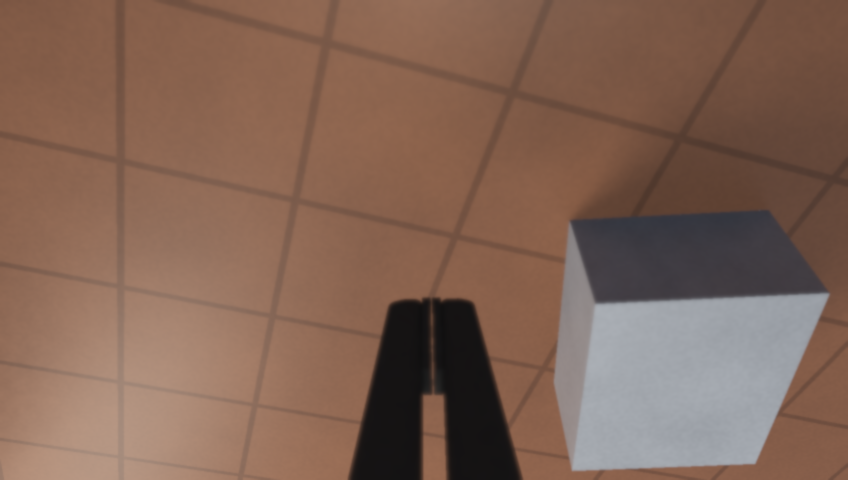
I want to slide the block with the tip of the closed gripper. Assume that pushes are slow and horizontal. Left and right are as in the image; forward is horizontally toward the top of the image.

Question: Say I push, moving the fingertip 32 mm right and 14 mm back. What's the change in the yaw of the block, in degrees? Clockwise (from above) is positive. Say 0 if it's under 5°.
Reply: 0

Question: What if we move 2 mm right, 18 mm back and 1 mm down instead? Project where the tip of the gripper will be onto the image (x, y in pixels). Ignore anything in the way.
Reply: (439, 377)

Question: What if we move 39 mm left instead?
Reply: (191, 309)
